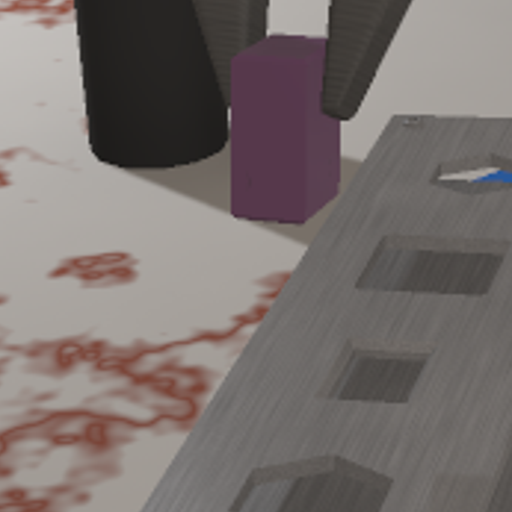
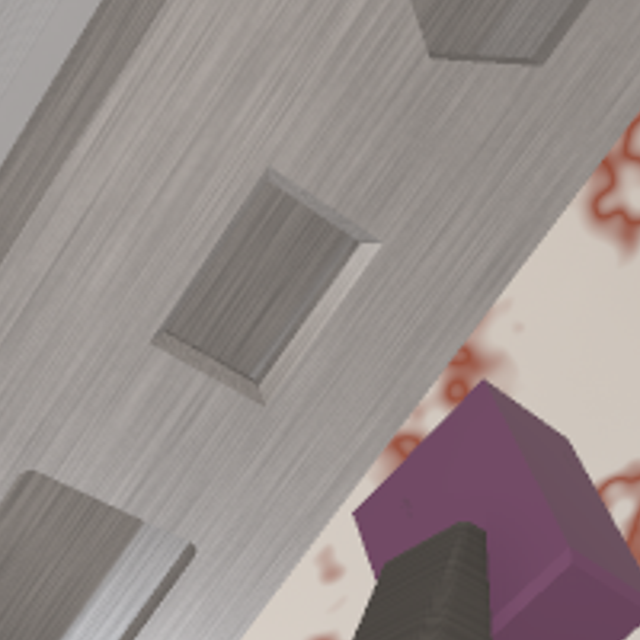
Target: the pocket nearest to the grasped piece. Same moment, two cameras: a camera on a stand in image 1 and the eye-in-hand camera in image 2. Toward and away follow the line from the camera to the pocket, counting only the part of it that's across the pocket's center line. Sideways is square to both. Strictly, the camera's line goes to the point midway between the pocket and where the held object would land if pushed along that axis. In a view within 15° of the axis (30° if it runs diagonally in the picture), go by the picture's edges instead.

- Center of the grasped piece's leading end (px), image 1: [286, 208]
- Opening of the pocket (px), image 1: [378, 369]
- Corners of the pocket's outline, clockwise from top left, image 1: [354, 341], [429, 345], [403, 399], [324, 394]
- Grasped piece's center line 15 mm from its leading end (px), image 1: [286, 121]
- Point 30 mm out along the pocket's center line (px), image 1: [368, 209]
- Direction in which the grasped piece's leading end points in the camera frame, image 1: [-0.02, 0.95, 0.33]
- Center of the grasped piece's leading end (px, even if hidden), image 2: [458, 471]
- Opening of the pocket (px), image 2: [267, 292]
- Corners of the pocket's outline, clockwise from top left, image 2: [272, 184], [365, 247], [262, 391], [168, 338]
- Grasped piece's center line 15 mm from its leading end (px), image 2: [499, 563]
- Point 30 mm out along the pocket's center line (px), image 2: [357, 415]
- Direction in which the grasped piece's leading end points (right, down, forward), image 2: [-0.22, -0.66, 0.72]
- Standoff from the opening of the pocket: 29.5 mm
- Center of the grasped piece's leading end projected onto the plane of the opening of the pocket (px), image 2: [360, 349]
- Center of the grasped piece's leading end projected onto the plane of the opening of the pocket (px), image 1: [298, 364]
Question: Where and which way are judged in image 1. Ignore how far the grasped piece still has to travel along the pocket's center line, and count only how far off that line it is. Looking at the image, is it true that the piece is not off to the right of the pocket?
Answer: Yes
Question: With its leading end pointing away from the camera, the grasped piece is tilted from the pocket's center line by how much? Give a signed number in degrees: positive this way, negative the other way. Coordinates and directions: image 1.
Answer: -7.9
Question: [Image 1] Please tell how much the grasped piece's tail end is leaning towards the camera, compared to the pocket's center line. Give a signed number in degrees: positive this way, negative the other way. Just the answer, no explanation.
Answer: -7.9
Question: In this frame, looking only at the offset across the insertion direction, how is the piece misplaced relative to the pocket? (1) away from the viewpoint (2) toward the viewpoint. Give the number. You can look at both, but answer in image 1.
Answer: 1
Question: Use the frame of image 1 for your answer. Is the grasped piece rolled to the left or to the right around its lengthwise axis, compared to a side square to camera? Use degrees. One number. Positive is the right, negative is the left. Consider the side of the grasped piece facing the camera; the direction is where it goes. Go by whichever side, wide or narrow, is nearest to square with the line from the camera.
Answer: -17.6
